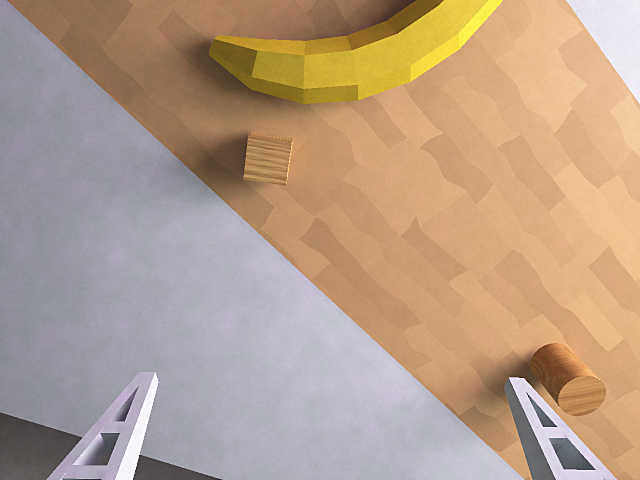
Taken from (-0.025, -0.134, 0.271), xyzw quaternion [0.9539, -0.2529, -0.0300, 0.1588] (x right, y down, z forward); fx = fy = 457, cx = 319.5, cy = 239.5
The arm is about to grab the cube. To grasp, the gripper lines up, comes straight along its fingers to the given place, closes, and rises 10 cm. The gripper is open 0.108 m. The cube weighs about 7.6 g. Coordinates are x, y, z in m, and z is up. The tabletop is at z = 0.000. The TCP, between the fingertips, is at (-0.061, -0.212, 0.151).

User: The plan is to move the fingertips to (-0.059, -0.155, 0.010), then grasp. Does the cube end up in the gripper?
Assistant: Yes.
